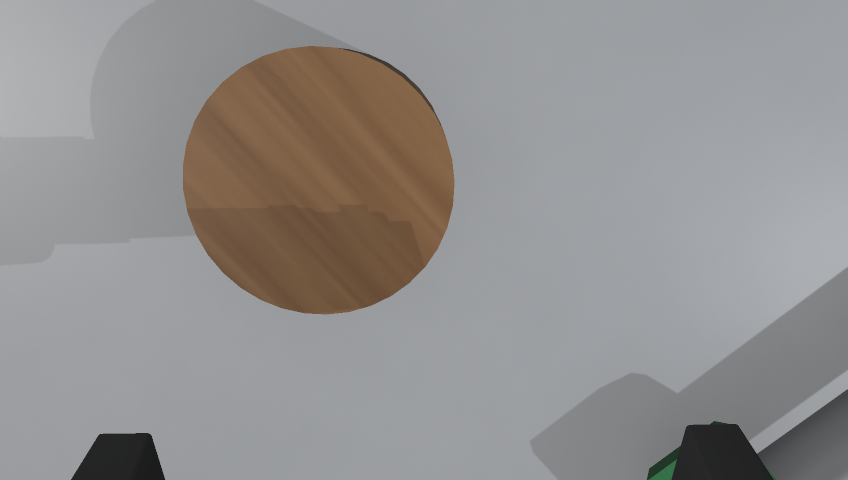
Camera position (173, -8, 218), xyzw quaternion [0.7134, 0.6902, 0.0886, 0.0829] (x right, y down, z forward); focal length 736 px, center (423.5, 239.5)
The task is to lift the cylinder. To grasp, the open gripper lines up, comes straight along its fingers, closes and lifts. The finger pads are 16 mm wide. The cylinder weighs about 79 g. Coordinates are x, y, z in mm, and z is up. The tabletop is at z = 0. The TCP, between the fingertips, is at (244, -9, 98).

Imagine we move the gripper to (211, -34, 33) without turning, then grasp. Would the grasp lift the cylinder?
Yes.

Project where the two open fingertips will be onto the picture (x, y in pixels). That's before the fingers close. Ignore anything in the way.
(136, 214) and (502, 210)
